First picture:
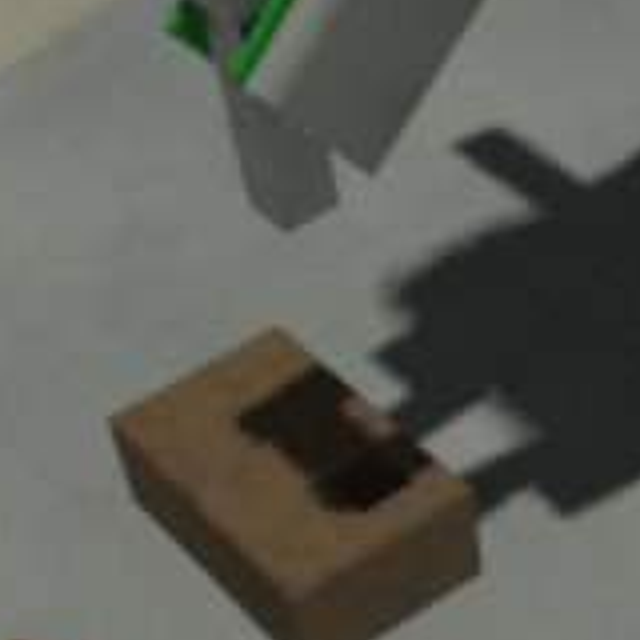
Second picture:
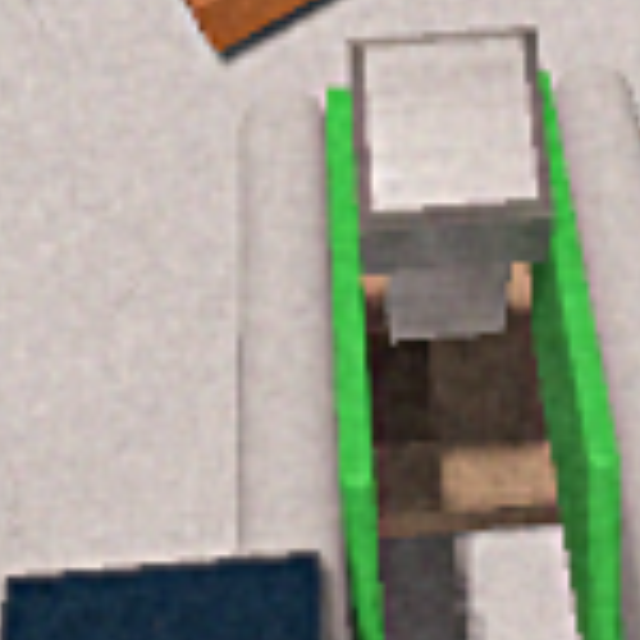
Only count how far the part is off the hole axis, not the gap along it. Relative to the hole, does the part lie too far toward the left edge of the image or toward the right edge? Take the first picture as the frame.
It lies too far toward the left edge.

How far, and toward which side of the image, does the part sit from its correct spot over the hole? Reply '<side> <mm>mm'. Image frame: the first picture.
left 3.0mm

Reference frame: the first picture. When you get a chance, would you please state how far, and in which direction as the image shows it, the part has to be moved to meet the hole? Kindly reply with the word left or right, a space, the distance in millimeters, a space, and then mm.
right 3.0 mm

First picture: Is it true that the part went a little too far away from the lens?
Yes

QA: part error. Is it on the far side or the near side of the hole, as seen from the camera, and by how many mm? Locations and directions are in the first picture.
Far side, 4.6 mm

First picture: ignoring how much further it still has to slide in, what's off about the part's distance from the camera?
it's too far
